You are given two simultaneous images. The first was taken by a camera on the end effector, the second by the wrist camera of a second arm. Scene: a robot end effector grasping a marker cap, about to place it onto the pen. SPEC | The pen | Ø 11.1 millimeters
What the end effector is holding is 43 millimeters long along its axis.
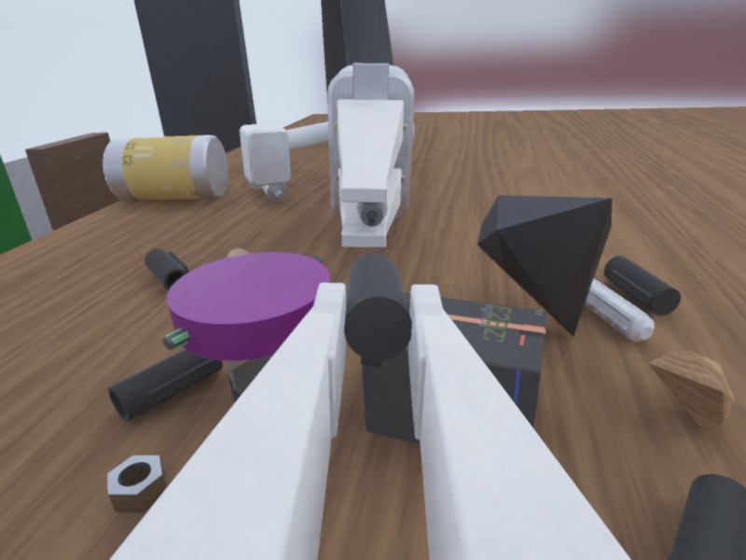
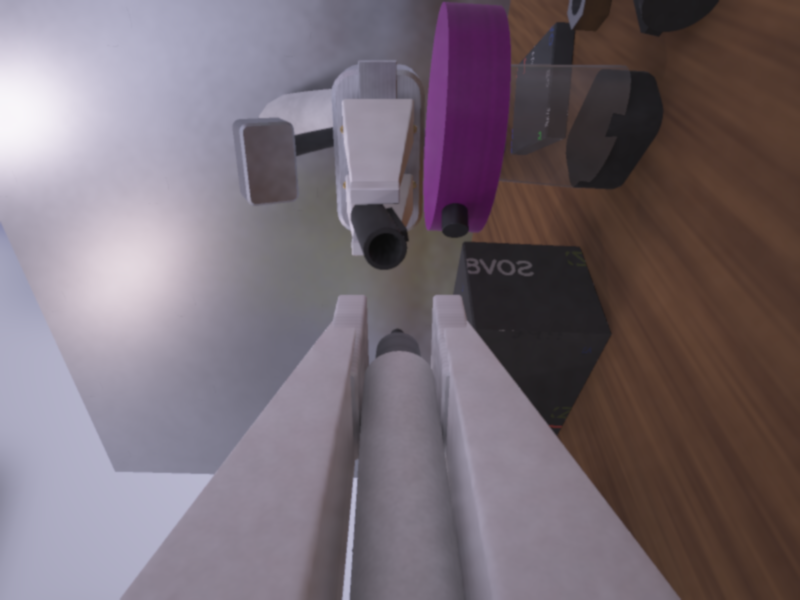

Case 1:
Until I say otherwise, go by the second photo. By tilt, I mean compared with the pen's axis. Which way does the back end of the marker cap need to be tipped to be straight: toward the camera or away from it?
The back end needs to be tipped toward the camera.
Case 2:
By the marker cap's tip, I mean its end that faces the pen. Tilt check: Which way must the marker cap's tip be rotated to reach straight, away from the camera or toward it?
The tip must be rotated 2° away from the camera.
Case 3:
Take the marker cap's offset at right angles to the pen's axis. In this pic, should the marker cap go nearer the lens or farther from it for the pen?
Nearer
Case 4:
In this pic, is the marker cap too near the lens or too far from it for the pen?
Too far
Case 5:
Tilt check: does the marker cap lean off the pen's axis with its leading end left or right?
Right
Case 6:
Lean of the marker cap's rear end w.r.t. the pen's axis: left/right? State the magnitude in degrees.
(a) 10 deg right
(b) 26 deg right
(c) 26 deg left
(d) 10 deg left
d
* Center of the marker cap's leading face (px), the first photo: x=373, y=277
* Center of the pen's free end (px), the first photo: x=371, y=221
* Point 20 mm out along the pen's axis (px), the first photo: x=370, y=238
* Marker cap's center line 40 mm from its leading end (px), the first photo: x=378, y=324
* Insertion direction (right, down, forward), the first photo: [0.02, -0.43, 0.90]
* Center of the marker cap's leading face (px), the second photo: x=385, y=249
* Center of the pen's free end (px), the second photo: x=397, y=334
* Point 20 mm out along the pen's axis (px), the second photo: x=396, y=297
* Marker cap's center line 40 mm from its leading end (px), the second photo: x=369, y=218
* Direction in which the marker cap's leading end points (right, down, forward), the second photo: [0.19, 0.41, -0.89]
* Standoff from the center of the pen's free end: 61.5 mm
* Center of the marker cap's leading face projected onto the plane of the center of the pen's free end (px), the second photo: x=385, y=341
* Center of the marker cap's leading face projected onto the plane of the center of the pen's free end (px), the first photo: x=376, y=214
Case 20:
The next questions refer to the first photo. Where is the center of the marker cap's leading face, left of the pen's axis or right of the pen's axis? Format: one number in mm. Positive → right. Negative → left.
1.8
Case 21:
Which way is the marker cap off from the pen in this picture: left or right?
right
